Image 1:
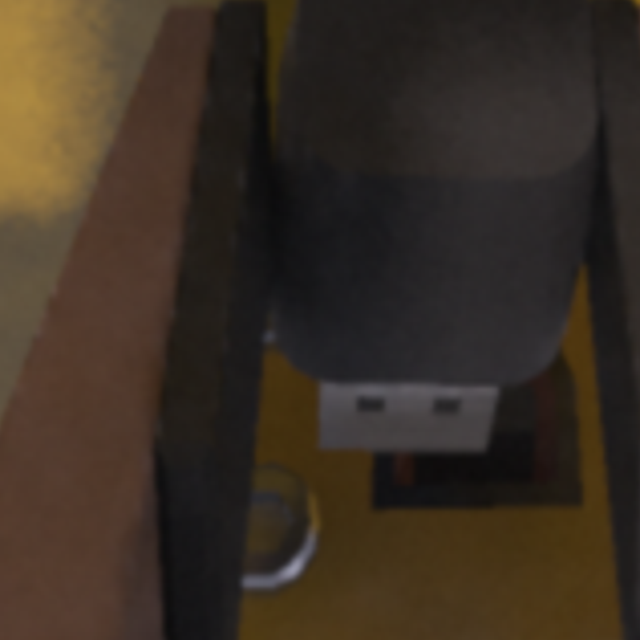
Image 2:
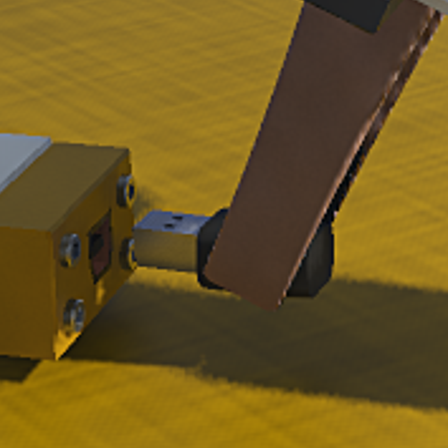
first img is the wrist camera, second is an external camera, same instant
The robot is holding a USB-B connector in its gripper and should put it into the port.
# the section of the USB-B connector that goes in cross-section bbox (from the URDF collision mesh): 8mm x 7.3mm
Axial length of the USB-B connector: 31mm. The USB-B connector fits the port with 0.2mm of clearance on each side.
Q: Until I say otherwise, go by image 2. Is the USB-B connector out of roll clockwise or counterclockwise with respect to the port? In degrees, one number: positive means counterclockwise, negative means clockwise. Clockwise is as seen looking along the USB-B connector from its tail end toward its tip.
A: 0

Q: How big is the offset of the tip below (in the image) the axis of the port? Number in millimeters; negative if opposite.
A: -2

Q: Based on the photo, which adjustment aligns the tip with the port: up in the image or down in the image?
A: down

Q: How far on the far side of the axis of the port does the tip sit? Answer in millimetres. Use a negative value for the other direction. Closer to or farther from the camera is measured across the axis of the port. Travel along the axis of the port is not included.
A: 3

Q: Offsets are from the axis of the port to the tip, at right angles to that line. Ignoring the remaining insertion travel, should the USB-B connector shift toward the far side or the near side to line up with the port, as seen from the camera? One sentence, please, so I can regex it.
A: It should shift toward the near side.

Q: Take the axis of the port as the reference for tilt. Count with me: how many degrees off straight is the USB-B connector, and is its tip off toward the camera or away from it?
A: 4 degrees, away from the camera.

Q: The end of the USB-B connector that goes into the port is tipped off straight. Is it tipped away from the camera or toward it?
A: away

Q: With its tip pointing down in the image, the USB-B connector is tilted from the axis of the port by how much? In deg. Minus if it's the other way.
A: -1

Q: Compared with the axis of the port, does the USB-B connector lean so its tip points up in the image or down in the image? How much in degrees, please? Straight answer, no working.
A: 1° up
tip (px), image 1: [402, 371]
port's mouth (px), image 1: [474, 402]
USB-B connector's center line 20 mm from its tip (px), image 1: [428, 182]
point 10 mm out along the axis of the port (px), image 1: [477, 319]
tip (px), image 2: [142, 239]
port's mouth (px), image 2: [100, 248]
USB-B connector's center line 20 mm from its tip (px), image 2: [257, 253]
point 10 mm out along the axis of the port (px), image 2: [159, 254]
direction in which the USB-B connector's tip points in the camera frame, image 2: [-0.91, -0.14, 0.39]
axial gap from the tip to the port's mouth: 6 mm
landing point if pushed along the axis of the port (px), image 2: [108, 235]
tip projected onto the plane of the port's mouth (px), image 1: [403, 418]

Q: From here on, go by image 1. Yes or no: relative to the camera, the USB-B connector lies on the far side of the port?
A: No
